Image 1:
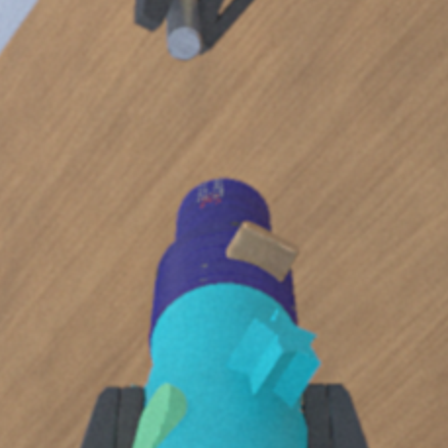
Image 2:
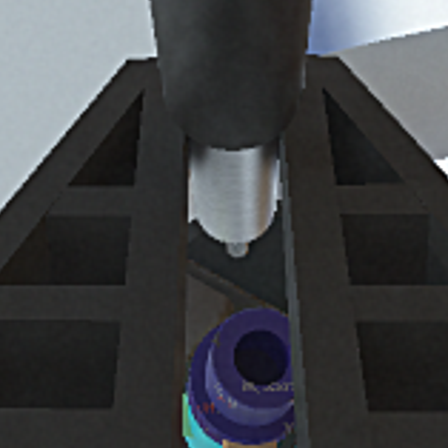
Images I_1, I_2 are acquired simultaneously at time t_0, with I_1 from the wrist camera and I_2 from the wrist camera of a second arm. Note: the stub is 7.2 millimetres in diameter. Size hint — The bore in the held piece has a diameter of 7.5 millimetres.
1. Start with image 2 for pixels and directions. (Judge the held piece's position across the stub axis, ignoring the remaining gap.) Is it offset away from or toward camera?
Toward

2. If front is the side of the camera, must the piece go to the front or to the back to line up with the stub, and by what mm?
To the back, 1 mm.

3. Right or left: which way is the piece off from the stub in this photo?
It's off to the right.

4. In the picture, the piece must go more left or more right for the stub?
More left

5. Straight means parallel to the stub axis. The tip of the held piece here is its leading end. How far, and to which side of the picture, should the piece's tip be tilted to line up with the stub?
4° to the left

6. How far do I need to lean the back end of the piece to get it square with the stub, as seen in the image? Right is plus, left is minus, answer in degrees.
4°
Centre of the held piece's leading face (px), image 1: [223, 220]
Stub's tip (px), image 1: [184, 45]
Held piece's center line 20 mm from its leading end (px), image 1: [224, 296]
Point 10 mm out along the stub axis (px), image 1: [186, 64]
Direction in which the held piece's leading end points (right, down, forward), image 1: [-0.03, -0.30, 0.95]
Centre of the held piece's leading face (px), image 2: [261, 357]
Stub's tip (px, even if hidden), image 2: [234, 205]
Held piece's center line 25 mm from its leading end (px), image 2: [247, 386]
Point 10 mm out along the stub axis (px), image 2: [235, 233]
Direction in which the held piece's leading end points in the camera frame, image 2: [-0.03, -0.41, -0.91]
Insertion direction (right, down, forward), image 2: [-0.10, -0.40, -0.91]
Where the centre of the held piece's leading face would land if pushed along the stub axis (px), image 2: [270, 223]
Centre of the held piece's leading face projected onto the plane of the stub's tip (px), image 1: [202, 45]
